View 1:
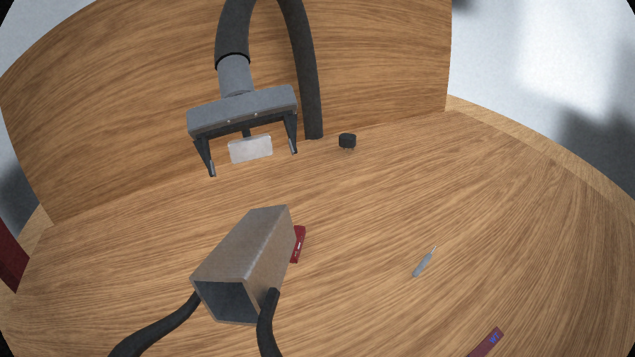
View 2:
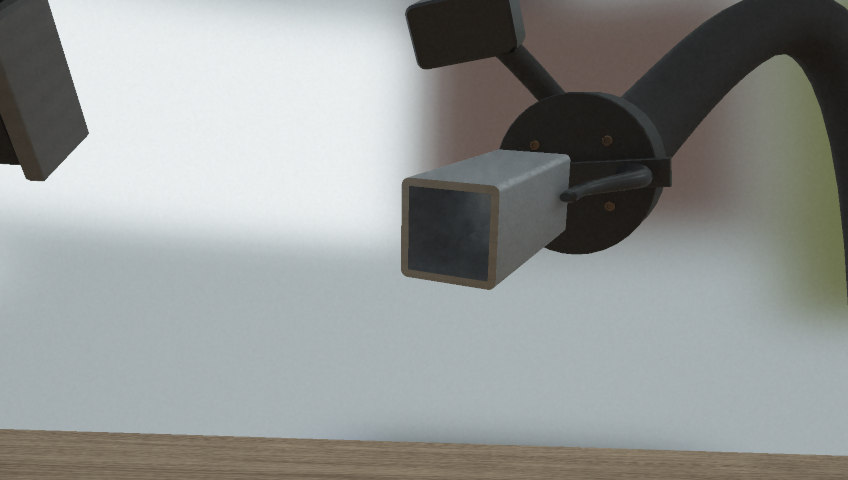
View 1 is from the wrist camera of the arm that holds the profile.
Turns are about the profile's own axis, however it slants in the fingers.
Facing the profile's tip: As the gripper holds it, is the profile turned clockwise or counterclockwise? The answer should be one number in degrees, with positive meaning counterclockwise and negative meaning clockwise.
-7
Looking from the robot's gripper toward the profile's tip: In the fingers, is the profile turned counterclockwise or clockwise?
counterclockwise
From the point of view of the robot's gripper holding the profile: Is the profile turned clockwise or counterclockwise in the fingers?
counterclockwise
